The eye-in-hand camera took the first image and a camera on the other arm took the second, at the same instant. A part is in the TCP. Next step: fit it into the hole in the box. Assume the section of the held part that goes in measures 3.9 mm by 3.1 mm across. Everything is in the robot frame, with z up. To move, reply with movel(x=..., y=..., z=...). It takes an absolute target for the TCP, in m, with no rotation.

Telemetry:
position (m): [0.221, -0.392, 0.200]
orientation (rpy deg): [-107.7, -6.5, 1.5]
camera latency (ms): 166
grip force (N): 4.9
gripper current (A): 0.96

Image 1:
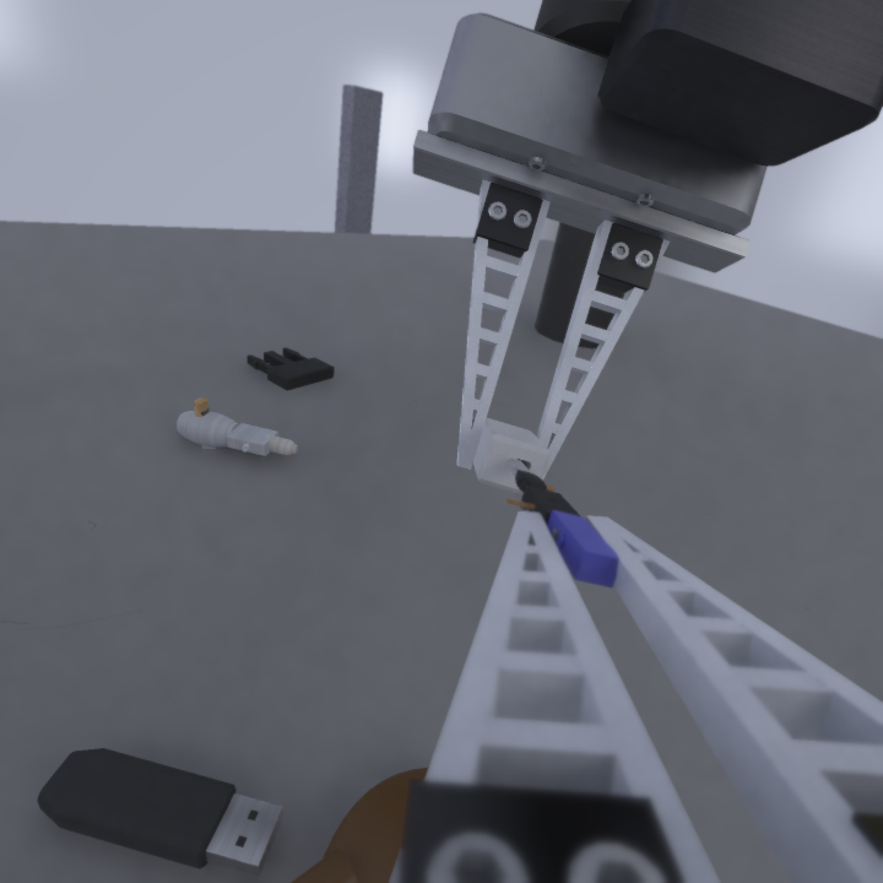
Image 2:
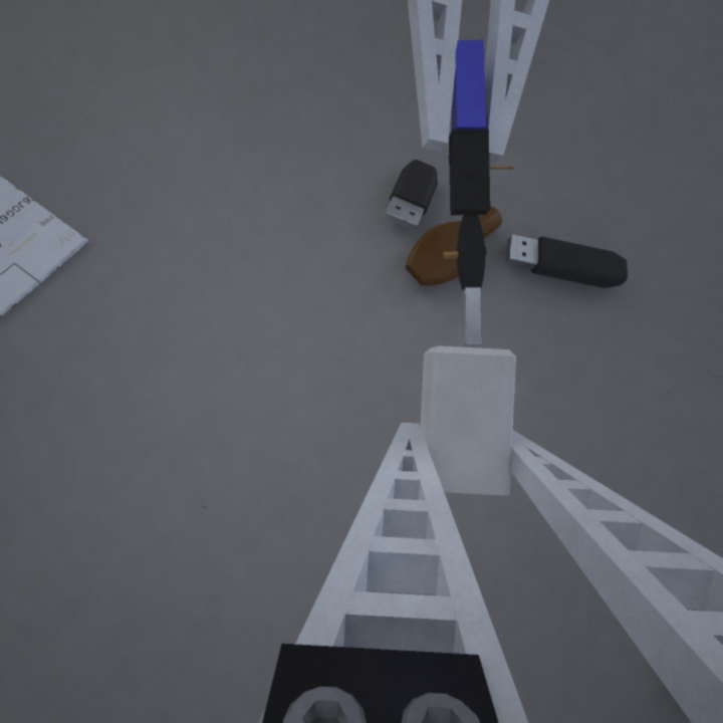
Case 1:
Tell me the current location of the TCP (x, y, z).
[0.221, -0.392, 0.200]
